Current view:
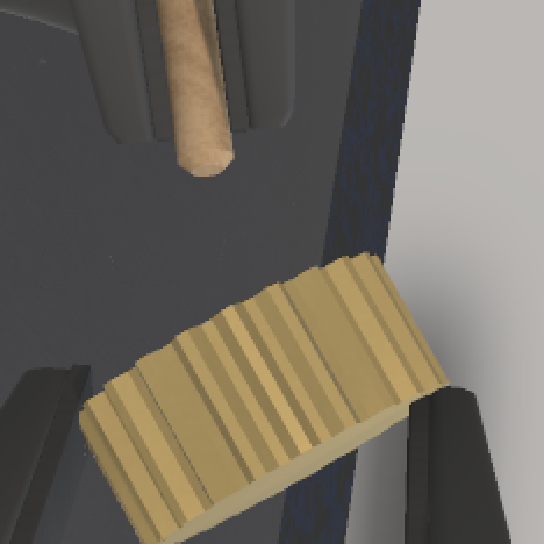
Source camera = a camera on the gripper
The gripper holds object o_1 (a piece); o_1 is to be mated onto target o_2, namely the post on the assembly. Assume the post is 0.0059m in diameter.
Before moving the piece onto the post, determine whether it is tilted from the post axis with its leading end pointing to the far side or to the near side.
near side
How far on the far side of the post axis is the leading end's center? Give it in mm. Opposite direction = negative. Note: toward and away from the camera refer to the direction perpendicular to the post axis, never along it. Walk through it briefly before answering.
Leading end at (229, 340), post at (207, 170)
Gap along the axis ≈ 17.7 mm
Pushed straight on, it lands at (207, 181)
Its miss has a component of 10.5 px to the far side
Scale that way ≈ 3.19 px/mm
Offset = 10.5 / 3.19 = 3.3 mm
Answer: 3.3
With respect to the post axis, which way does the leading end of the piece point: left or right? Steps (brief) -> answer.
Leading end at (229, 340)
10 mm back along its center line: (275, 423)
If it were straight, that would be at (241, 433)
The difference has a component of 35.1 px right
At about 9.69 px/mm, that's 35.1 / 9.69 = 3.6 mm
Its tail end leans asin(3.6 / 10) = 21° that way, so its leading end points left
Answer: left
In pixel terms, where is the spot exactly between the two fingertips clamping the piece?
(251, 404)
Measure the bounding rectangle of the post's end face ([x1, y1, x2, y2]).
[191, 165, 223, 176]
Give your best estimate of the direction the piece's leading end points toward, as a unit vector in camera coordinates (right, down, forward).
[-0.49, -0.87, 0.08]
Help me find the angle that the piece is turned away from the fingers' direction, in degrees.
57 degrees
